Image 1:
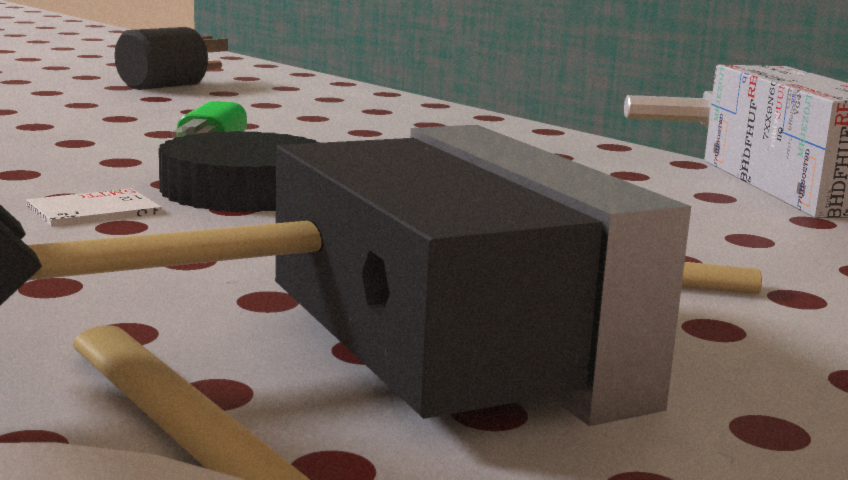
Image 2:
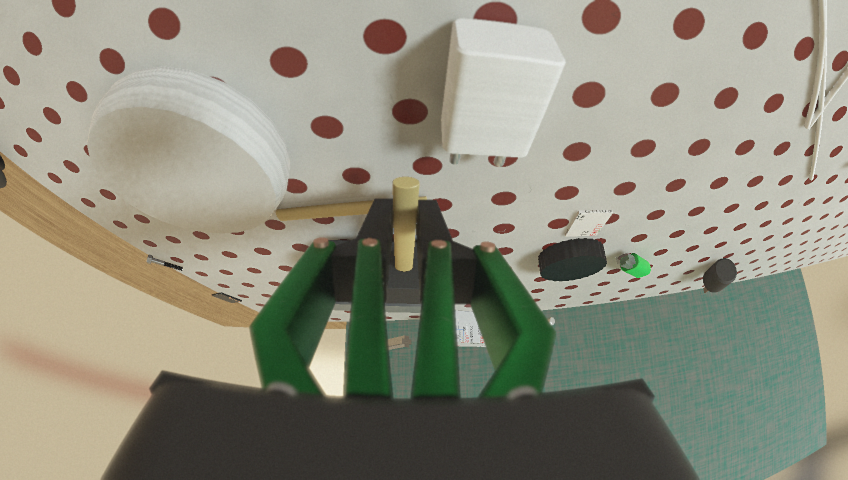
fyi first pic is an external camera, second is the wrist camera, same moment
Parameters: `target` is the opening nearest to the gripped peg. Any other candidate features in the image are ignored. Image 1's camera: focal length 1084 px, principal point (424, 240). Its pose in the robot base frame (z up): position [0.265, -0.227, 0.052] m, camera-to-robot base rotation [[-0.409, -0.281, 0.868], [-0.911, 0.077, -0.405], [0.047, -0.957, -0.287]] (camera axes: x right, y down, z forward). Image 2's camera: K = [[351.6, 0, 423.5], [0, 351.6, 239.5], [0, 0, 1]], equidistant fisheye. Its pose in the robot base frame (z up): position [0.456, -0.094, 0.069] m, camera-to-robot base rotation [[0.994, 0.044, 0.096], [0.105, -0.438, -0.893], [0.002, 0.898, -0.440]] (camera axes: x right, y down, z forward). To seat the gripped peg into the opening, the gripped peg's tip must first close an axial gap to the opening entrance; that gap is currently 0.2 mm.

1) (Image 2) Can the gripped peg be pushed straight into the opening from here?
Yes. It's lined up and straight, so guide it straight in.

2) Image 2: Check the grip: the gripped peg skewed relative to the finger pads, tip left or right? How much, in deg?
0.0°
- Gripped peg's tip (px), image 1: (312, 235)
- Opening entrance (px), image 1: (313, 236)
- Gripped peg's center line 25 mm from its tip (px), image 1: (190, 247)
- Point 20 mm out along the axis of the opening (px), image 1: (216, 245)
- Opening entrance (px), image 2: (403, 267)
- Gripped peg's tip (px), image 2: (403, 267)
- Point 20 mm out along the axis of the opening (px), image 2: (404, 253)
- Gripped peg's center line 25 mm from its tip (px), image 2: (404, 250)
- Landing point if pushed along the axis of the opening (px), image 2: (403, 267)
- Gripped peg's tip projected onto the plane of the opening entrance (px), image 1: (313, 235)
